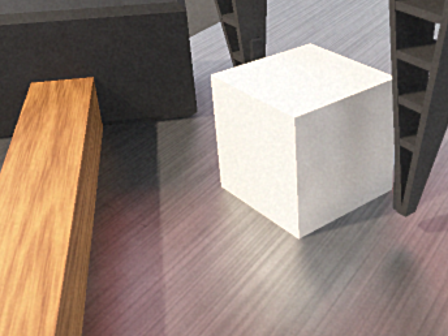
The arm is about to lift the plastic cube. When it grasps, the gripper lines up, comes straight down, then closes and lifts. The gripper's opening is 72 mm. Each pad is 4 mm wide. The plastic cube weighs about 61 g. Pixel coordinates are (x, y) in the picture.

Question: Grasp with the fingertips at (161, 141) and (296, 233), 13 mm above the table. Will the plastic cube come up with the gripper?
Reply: No
